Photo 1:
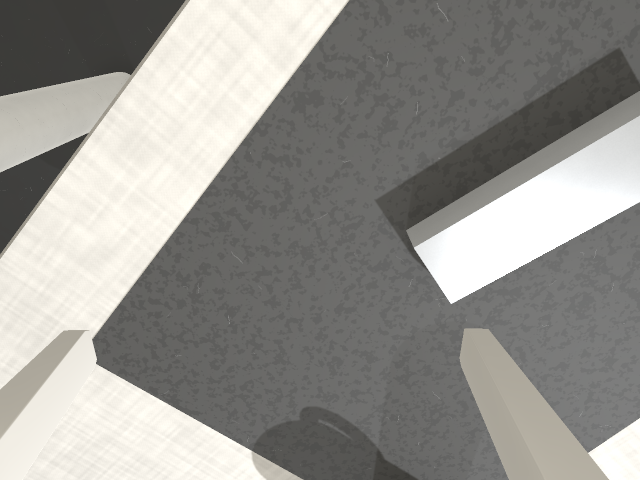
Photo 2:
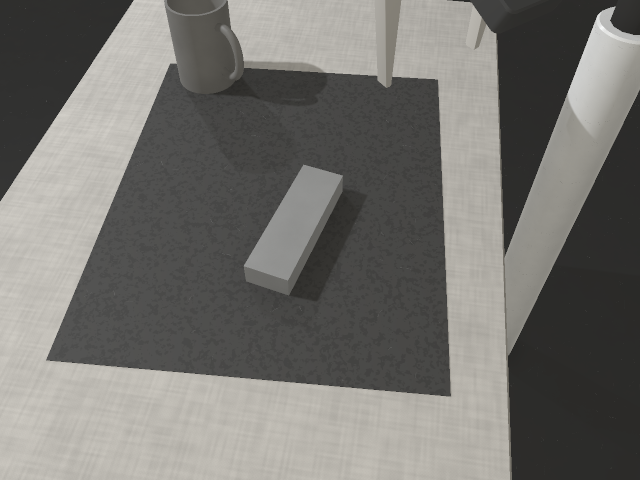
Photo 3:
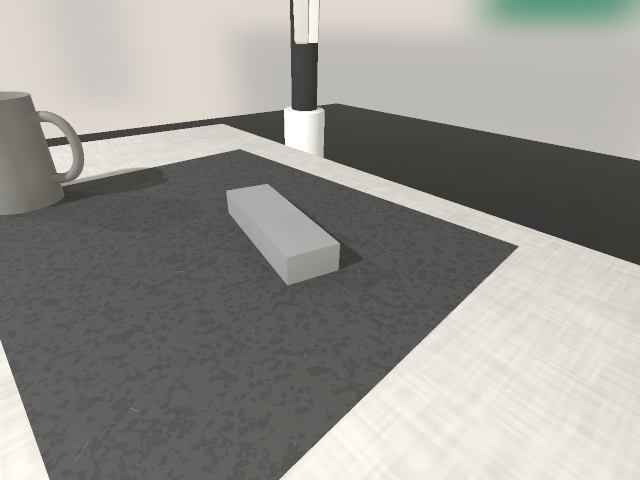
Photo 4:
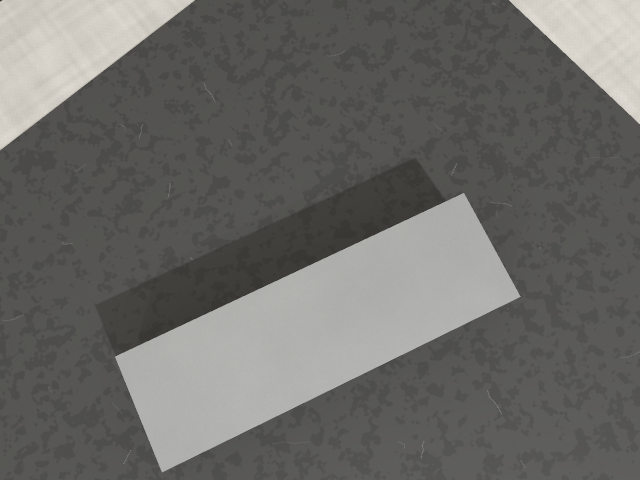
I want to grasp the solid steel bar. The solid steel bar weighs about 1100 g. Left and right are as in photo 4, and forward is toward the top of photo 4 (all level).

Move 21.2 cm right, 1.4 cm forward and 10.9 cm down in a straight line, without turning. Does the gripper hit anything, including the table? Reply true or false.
false
